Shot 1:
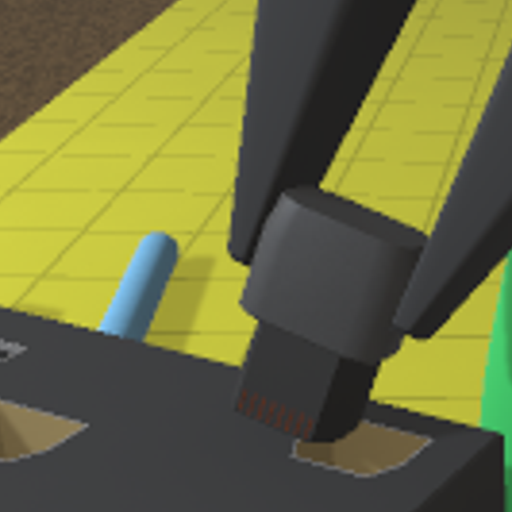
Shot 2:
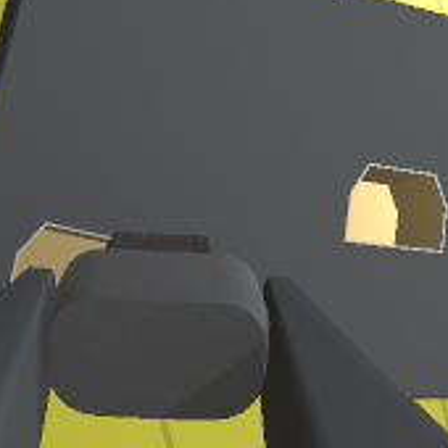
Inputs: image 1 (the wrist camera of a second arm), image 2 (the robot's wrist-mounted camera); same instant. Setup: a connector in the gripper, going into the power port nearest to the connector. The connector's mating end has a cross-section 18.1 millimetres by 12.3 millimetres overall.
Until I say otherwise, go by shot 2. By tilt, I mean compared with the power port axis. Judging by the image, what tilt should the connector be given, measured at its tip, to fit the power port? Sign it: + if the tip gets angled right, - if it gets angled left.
-17°

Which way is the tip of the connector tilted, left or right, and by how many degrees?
Right, 17 degrees

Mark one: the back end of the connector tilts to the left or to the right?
left

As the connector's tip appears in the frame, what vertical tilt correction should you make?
Tip tilted down

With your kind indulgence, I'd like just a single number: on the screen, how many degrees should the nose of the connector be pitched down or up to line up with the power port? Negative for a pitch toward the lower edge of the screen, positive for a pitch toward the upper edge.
-14°

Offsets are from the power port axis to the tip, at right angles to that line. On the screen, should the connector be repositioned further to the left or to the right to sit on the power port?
It should be repositioned further to the left.

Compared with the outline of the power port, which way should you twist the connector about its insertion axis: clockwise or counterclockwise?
Twist it clockwise.

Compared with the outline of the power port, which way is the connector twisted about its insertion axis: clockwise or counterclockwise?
It's twisted counterclockwise.

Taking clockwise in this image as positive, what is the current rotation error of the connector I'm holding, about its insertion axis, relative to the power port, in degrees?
-11°

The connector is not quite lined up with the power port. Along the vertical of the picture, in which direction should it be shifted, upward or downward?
Downward

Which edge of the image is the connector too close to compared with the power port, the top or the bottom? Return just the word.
top
